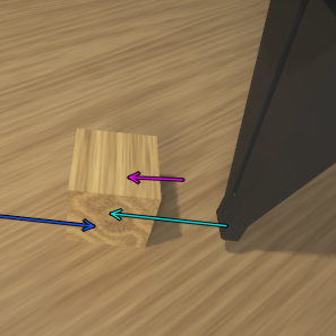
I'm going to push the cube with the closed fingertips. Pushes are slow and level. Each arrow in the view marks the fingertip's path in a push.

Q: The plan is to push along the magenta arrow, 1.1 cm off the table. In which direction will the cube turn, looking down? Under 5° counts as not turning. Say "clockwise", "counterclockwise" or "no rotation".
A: counterclockwise
